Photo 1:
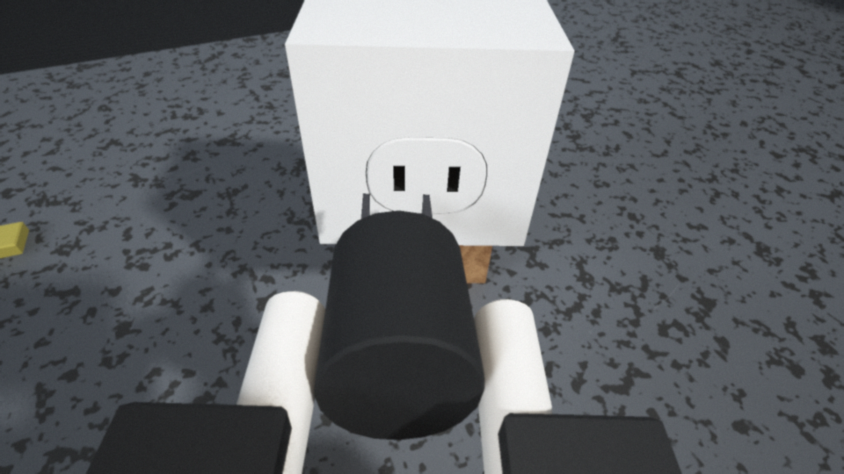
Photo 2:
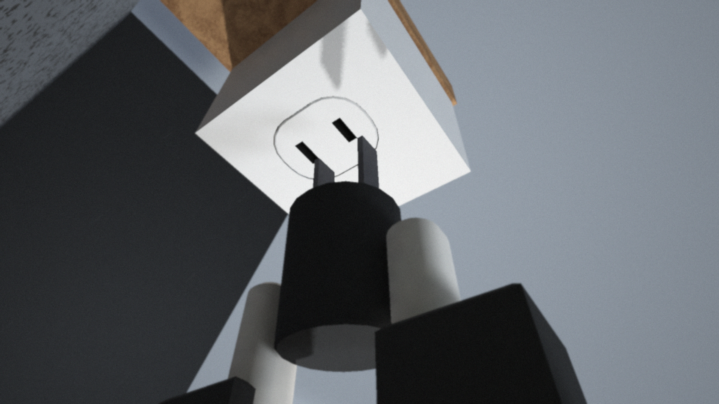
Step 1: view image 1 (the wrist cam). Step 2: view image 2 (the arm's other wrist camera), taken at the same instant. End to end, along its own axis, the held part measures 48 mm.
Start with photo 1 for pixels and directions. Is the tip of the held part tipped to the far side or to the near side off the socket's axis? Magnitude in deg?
far side, 8°
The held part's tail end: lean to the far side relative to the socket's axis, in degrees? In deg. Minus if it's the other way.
-8
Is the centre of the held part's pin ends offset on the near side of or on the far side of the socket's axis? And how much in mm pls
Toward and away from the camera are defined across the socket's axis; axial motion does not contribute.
near side, 0.8 mm
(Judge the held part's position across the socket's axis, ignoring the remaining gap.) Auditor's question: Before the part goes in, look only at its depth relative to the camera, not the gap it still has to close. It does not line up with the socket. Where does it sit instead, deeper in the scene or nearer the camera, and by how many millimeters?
Nearer the camera, 0.8 mm
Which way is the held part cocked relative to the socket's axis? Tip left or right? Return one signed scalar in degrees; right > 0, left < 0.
-2
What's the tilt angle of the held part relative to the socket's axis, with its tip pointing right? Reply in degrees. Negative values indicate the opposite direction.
-2
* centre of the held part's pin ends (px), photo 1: x=396, y=205
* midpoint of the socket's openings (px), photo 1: x=426, y=179
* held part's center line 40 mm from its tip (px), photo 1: x=399, y=351
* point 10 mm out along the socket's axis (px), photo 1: x=427, y=207
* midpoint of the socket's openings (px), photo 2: x=325, y=141
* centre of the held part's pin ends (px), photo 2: x=345, y=154
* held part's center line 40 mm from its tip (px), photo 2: x=344, y=308
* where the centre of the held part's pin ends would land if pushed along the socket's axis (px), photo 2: x=347, y=131
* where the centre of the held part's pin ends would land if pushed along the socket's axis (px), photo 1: x=397, y=176
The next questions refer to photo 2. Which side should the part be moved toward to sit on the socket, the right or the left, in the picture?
left
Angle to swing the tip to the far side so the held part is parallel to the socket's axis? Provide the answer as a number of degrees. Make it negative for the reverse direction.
7
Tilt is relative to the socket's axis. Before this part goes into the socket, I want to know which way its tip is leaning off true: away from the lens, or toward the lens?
Toward the lens
